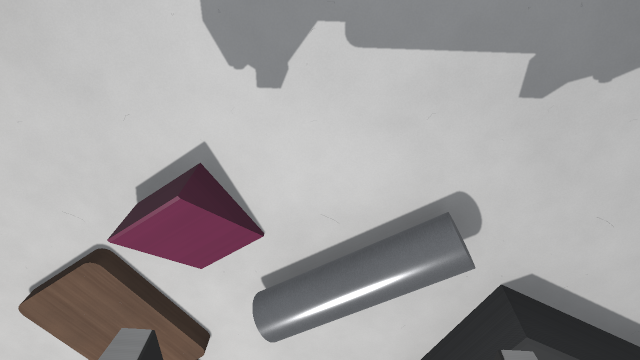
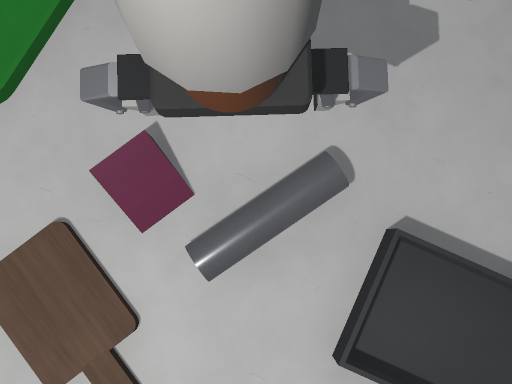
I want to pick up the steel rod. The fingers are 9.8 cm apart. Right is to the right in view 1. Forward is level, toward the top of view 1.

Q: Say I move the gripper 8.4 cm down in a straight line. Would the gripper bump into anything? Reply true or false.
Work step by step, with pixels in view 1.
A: Path of the gripper's tip: (323, 356) to (330, 199)
Height above the table: 11.8 cm to 3.4 cm
Nothing is in the way.
Answer: false
